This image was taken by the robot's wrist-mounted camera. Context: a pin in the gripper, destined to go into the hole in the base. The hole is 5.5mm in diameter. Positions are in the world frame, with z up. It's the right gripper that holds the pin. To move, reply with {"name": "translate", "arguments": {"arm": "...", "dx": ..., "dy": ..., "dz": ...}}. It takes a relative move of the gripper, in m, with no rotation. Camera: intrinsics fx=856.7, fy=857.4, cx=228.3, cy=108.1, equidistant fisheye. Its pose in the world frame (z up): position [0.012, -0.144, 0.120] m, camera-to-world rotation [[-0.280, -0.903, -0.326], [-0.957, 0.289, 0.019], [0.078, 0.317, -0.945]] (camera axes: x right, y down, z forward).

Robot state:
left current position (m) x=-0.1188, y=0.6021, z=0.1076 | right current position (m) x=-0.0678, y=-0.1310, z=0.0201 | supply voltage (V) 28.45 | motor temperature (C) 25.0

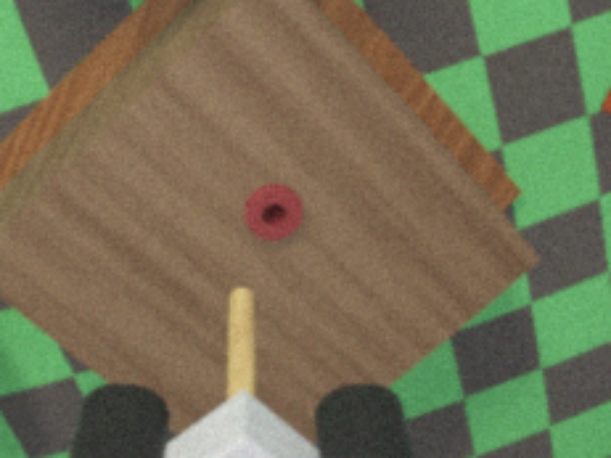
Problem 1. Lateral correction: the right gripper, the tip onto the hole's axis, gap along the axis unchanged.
{"name": "translate", "arguments": {"arm": "right", "dx": -0.0019, "dy": -0.0100, "dz": 0.0000}}

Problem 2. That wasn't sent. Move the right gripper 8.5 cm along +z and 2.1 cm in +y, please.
{"name": "translate", "arguments": {"arm": "right", "dx": 0.0000, "dy": 0.0210, "dz": 0.0850}}

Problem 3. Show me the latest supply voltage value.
28.45 V
